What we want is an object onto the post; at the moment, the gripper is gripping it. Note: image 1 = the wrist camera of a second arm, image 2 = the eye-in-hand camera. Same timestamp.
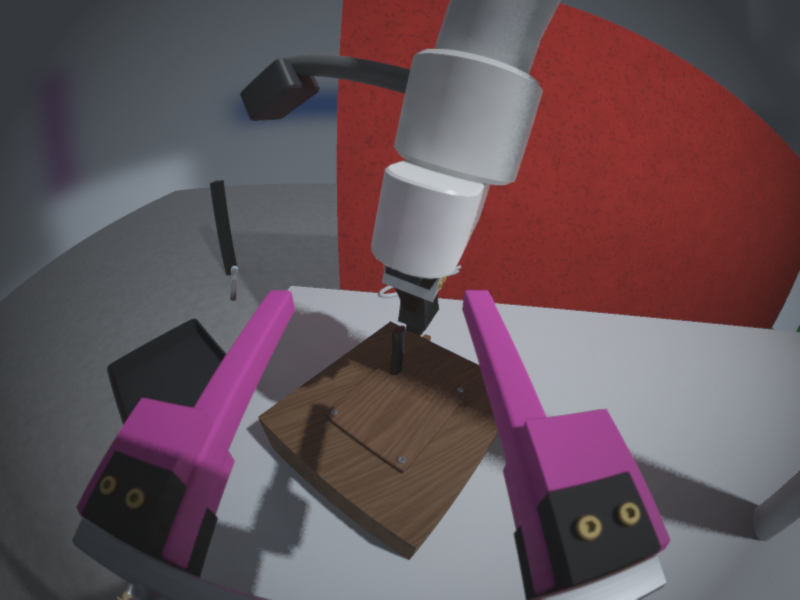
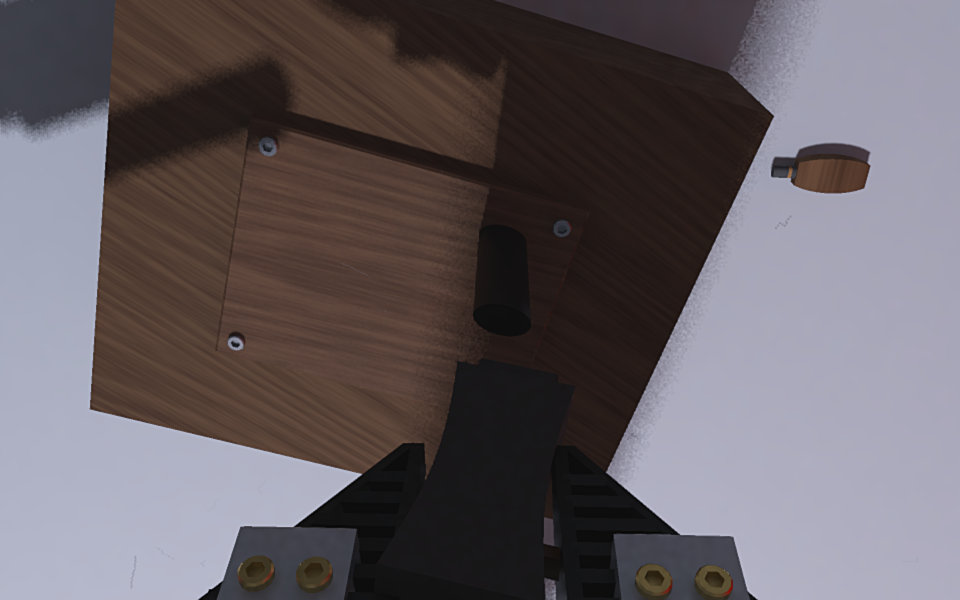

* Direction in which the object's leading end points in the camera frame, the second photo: [0.18, -0.44, 0.88]
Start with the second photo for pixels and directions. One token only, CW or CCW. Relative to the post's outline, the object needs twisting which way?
CW
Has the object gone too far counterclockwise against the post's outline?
Yes
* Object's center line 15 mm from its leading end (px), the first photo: (419, 309)
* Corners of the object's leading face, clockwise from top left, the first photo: (416, 315), (431, 320), (421, 336), (405, 330)
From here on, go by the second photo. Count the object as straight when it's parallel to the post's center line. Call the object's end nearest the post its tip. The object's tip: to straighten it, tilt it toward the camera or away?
Toward, by 2°.
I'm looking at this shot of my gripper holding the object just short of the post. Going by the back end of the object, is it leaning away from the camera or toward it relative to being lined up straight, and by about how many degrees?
Toward the camera, 2°
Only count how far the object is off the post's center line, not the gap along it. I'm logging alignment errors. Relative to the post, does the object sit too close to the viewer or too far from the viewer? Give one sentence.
It sits too far from the viewer.
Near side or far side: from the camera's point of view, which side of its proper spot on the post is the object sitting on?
Far side
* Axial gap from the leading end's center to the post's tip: 5.7 mm
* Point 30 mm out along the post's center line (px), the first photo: (401, 293)
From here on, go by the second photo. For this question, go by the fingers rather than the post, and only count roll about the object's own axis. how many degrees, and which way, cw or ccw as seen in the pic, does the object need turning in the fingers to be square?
8° ccw
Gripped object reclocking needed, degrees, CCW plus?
+8°
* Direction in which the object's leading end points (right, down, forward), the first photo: [0.03, 0.76, 0.65]
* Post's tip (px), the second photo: (502, 320)
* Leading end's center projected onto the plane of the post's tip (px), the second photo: (515, 372)
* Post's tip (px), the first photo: (399, 329)
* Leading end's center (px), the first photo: (418, 325)
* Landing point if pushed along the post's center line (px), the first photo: (418, 332)
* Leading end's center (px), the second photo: (515, 388)
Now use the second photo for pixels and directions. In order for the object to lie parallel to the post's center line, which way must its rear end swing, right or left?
Right
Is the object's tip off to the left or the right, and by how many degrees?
The right, 9°
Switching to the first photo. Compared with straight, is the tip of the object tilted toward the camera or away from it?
The tip is tilted 8° away from the camera.
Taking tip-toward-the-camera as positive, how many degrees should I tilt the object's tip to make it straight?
8 degrees
